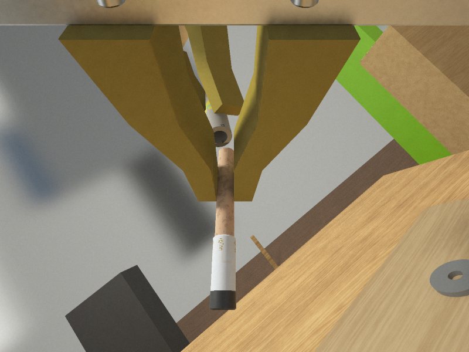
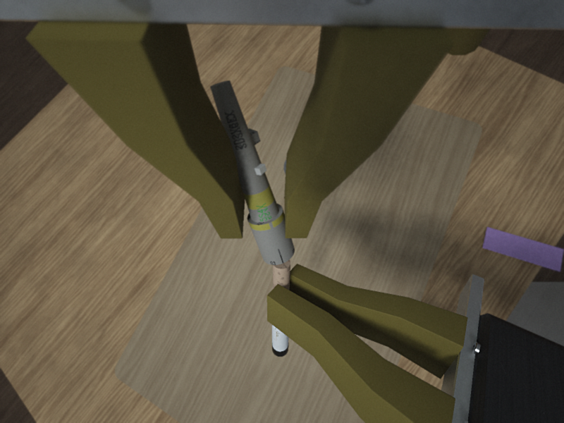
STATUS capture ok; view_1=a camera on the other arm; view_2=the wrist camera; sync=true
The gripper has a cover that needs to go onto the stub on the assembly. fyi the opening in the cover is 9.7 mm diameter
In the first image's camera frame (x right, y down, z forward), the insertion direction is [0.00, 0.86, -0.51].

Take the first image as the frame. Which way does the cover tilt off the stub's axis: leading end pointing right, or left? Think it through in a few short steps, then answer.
Leading end at (219, 137)
20 mm back along its center line: (215, 118)
If it were straight, that would be at (220, 113)
The difference has a component of 4.6 px left
At about 1.54 px/mm, that's 4.6 / 1.54 = 3.0 mm
Its rear end leans asin(3.0 / 20) = 9° that way, so its leading end points right
=> Right

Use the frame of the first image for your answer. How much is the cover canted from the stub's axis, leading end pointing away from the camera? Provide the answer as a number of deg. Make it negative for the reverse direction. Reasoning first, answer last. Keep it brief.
Leading end at (219, 137)
20 mm back along its center line: (215, 118)
If it were straight, that would be at (220, 113)
The difference has a component of 4.7 px away from the camera
At about 1.14 px/mm, that's 4.7 / 1.14 = 4.1 mm
Its rear end leans asin(4.1 / 20) = 12° that way, so its leading end points towards the camera
=> -12

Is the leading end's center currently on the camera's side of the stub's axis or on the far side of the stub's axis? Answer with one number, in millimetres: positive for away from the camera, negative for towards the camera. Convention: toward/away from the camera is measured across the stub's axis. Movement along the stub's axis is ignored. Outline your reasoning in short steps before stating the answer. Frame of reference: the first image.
The first image: leading end at (219, 137), stub at (226, 152)
The second image: leading end at (278, 253), stub at (281, 262)
Let g be the gap along the axis, d the offset away from the first image's camera, and s the offset to the right in the first image
s ≈ -4.4 mm
In the first image it looks 8.7 mm out along the axis: 0.8 g - 0.6 d - 0.01 s = 8.7
In the second image it looks 4.3 mm out along the axis: 0.72 g + 0.36 d + 0.6 s = 4.3
Solving: g = 10.1 mm, d = -0.9 mm
=> -0.9

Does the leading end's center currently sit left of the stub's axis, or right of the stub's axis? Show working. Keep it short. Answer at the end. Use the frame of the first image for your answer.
Leading end at (219, 137), stub at (226, 152)
Gap along the axis ≈ 10.1 mm
Pushed straight on, it lands at (218, 150)
Its miss has a component of 7.7 px left
Scale that way ≈ 1.73 px/mm
Offset = 7.7 / 1.73 = 4.5 mm
=> Left
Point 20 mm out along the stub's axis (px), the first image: (227, 126)
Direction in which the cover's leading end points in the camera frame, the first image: [0.16, 0.73, -0.66]
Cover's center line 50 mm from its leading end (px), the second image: (244, 155)
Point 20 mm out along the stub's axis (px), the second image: (282, 230)
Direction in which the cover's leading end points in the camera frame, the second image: [0.24, 0.80, 0.55]
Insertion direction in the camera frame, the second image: [-0.01, 0.84, 0.55]
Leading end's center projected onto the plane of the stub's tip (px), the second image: (278, 268)
